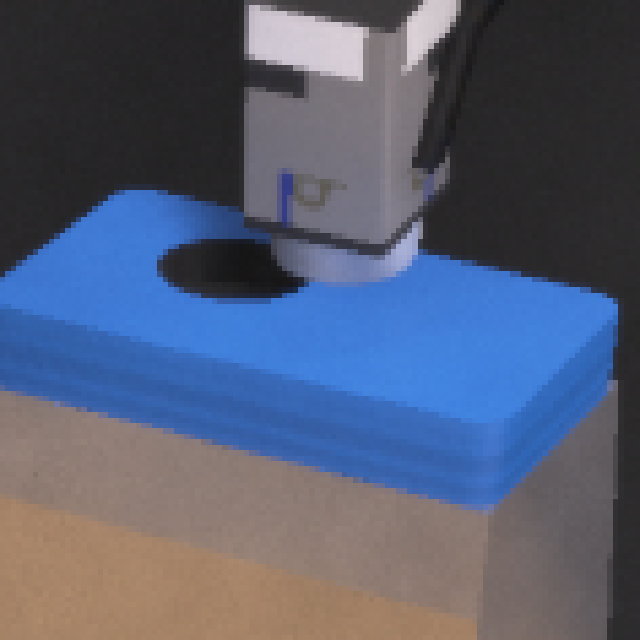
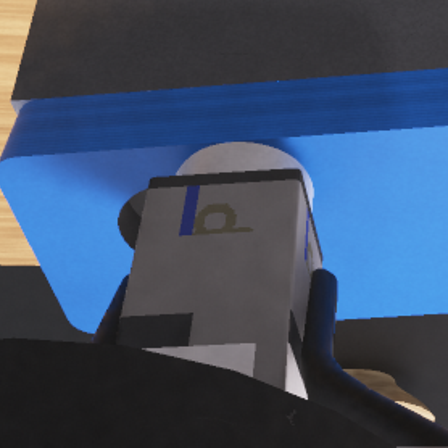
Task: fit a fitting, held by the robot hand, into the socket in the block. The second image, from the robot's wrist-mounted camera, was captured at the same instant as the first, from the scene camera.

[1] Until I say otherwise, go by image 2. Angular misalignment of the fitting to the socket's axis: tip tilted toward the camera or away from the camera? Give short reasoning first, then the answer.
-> If it were straight, the fitting would be seen about 50° from end-on
It's seen about 55° from end-on
Its tail end leans 55 - 50 = 5° away from the camera, so its tip points toward the camera
Answer: toward
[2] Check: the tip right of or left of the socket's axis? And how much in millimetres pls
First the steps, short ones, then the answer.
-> Tip at (244, 182), socket at (187, 228)
Gap along the axis ≈ 1.0 mm
Pushed straight in, it lands at (245, 177)
Its miss has a component of 49.5 px right
Scale that way ≈ 6.95 px/mm
Offset = 49.5 / 6.95 = 7.1 mm
Answer: 7.1 mm right
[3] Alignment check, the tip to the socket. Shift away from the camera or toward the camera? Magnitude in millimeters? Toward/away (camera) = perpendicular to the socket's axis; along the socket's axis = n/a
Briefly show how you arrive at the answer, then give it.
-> Image 2: tip at (244, 182), socket at (187, 228)
Image 1: tip at (343, 251), socket at (234, 269)
Let g be the gap along the axis, d the offset away from image 2's camera, and s the offset to the right in image 2
s ≈ 7.1 mm
In image 2 it looks -7.2 mm out along the axis: 0.8 g + 0.6 d - 0.02 s = -7.2
In image 1 it looks 3.0 mm out along the axis: 0.92 g - 0.29 d - 0.26 s = 3.0
Solving: g = 1.1 mm, d = -13.2 mm
Answer: 13.2 mm away
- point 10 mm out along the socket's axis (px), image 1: (239, 195)
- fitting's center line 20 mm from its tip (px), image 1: (349, 106)
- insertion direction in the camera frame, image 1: [-0.03, 0.79, 0.61]
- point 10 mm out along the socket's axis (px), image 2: (175, 287)
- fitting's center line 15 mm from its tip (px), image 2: (233, 280)
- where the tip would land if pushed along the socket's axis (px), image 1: (343, 259)
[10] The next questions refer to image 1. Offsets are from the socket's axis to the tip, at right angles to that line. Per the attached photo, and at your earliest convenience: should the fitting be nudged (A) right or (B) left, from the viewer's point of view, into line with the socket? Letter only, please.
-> B
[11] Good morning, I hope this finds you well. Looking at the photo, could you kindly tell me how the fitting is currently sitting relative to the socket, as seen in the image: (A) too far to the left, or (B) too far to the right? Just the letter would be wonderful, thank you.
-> B
